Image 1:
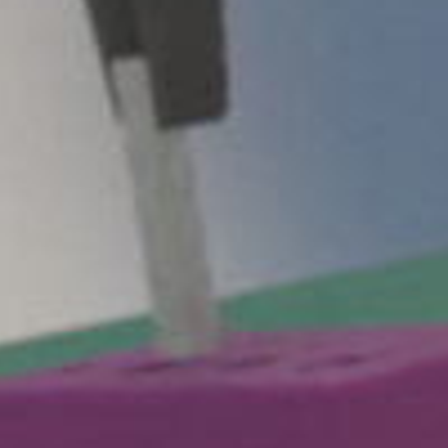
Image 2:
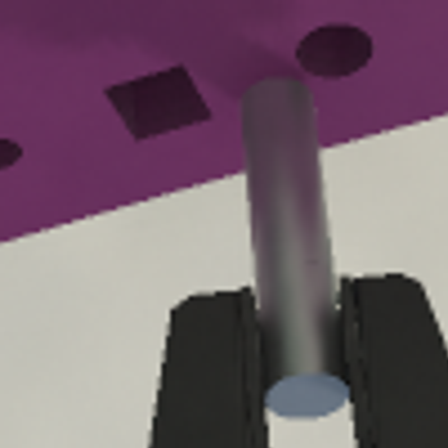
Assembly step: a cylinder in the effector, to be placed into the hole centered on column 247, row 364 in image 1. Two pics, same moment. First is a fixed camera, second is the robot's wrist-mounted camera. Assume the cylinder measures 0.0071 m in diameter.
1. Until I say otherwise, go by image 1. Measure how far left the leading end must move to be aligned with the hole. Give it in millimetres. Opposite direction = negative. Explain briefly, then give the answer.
Leading end at (190, 352), hole at (247, 364)
Gap along the axis ≈ 1.9 mm
Pushed straight in, it lands at (193, 369)
Its miss has a component of 54.3 px left
Scale that way ≈ 9.07 px/mm
Offset = 54.3 / 9.07 = 6.0 mm
=> -6.0

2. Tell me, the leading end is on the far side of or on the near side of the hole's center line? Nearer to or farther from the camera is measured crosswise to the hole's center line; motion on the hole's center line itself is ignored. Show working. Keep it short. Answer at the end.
Image 1: leading end at (190, 352), hole at (247, 364)
Image 2: leading end at (276, 103), hole at (334, 51)
Let g be the gap along the axis, d the offset away from image 1's camera, and s the offset to the right in image 1
s ≈ -6.0 mm
In image 1 it looks 2.3 mm out along the axis: 1.0 g + 0.1 d = 2.3
In image 2 it looks -6.1 mm across the axis (right is positive): -0.93 d + 0.38 s = -6.1
Solving: g = 1.9 mm, d = 4.1 mm
=> Far side

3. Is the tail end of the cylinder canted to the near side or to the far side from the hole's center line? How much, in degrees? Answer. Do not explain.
0°
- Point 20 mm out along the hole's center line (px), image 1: (218, 184)
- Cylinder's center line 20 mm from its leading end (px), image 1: (162, 175)
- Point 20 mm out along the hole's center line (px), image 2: (356, 217)
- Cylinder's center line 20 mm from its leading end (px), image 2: (294, 270)
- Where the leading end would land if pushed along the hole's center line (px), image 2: (275, 88)

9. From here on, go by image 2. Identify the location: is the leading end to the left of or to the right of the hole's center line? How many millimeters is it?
6.0 mm left

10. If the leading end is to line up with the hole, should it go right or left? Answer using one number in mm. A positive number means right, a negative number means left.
+6.0
